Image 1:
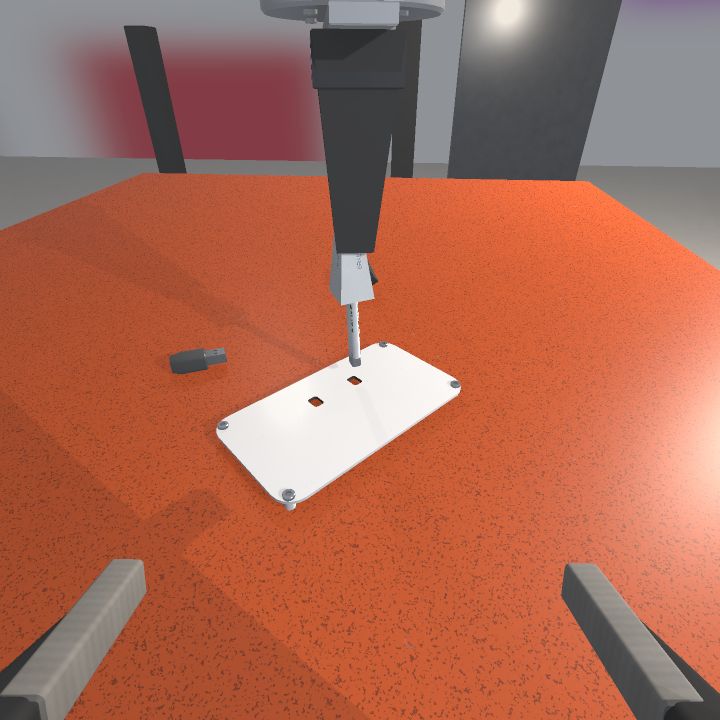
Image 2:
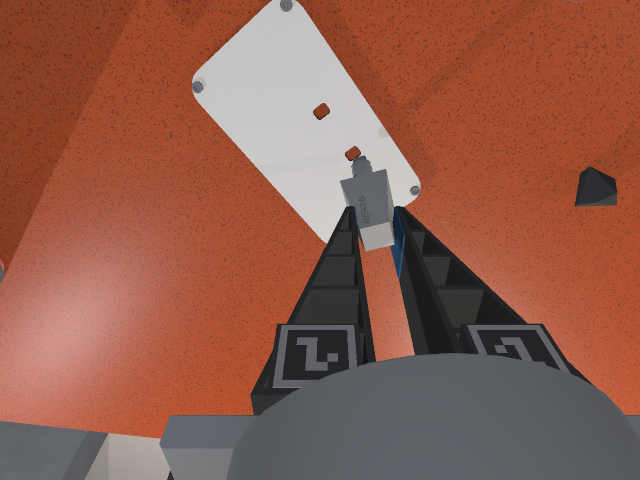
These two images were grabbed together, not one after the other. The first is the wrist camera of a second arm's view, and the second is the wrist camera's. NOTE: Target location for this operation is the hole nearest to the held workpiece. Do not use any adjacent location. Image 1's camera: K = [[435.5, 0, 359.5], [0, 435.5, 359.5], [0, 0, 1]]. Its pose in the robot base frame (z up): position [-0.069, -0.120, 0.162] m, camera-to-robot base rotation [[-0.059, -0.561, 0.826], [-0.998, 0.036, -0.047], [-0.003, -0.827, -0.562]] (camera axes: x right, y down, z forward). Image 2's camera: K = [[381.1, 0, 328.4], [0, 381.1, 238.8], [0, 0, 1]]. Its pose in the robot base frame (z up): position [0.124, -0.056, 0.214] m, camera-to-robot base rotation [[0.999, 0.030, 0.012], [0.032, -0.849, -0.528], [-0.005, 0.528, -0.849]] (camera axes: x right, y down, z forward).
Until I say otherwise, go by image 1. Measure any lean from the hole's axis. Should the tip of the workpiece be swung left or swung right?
It should be swung left.
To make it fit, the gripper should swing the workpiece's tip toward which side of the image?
Left
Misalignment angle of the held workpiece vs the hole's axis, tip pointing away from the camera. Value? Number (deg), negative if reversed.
0
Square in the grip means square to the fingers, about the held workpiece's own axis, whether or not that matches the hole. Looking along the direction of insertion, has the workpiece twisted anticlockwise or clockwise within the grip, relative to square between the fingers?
anticlockwise
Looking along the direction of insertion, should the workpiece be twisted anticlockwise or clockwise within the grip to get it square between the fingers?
clockwise
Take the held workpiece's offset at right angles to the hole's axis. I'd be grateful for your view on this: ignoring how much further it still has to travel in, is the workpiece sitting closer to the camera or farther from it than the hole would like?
farther
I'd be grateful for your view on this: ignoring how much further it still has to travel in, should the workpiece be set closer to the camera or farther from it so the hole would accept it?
closer
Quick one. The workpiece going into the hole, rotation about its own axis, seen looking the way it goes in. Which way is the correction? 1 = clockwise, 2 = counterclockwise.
2
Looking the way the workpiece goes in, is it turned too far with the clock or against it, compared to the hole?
With it
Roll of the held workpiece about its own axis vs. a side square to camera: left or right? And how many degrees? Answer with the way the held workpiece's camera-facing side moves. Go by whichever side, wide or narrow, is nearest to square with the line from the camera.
Can't tell exactly from this view: probably between 14° right and 45° right. I'd look again from closer, or from another side.
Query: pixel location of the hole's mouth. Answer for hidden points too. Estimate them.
[354, 380]
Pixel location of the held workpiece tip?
[355, 363]
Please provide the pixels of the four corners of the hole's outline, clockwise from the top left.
[346, 379], [353, 375], [362, 381], [355, 385]
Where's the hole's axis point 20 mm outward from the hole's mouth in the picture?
[354, 352]
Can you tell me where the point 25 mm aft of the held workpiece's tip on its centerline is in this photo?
[353, 326]
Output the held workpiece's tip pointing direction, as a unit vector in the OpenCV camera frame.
[0.04, 0.83, 0.56]
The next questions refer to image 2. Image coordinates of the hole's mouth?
[352, 153]
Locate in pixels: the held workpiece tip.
[359, 161]
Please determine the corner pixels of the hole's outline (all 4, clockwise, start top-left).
[344, 153], [355, 145], [361, 153], [350, 161]
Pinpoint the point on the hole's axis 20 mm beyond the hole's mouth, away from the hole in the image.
[354, 166]
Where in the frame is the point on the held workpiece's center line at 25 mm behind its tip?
[363, 177]
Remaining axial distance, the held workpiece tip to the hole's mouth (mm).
10 mm
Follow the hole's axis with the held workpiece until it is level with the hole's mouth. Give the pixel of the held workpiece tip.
[358, 154]
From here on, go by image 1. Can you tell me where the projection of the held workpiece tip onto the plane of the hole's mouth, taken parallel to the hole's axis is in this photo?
[355, 377]
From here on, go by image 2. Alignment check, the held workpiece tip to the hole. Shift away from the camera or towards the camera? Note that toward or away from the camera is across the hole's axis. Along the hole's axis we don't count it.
towards
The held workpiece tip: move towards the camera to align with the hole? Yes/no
yes
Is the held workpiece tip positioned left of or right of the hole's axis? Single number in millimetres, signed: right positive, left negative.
3
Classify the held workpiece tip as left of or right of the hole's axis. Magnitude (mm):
3 mm right
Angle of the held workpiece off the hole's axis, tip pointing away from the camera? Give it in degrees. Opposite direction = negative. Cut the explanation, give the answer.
2
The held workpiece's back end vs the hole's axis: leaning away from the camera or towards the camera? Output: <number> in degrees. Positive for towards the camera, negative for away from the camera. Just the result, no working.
2
